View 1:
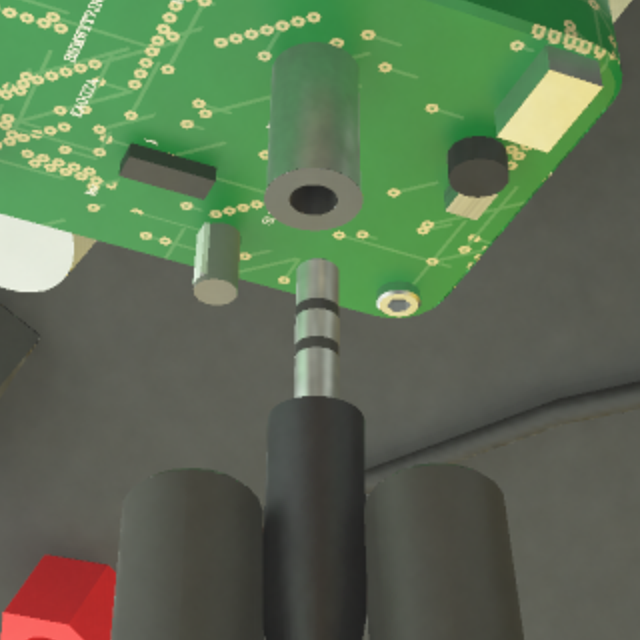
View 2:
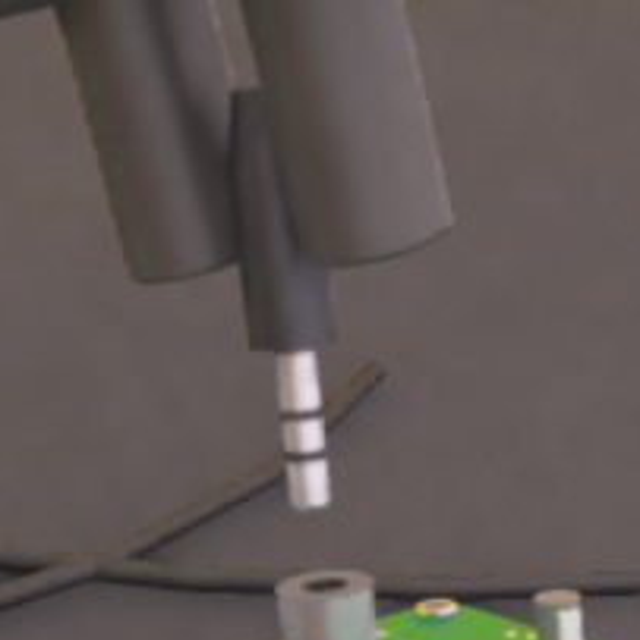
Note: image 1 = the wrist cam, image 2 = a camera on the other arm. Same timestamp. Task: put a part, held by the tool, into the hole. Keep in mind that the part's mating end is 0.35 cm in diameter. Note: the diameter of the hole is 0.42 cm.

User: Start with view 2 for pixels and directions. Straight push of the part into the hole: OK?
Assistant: Yes. It's lined up and straight, so slide it straight in.
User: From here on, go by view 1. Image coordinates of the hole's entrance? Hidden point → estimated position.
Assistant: [313, 199]
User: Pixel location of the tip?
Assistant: [318, 265]
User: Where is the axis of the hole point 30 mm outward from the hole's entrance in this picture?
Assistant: [308, 529]
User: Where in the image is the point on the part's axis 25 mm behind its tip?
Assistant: [314, 561]
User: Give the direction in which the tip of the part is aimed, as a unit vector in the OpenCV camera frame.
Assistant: [0.03, -0.71, 0.71]
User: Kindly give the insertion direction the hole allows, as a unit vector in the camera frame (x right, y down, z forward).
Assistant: [0.03, -0.68, 0.73]
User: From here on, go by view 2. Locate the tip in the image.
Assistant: [311, 507]
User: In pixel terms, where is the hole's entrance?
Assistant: [324, 585]
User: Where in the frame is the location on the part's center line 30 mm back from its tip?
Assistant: [269, 155]
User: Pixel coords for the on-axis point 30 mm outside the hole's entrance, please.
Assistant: [279, 238]
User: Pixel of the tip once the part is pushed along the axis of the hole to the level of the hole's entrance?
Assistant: [320, 585]
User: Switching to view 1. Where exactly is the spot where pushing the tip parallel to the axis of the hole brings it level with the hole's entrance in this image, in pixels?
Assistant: [318, 199]
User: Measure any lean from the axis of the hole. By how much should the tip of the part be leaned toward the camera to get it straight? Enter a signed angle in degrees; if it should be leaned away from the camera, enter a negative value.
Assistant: -2.1°
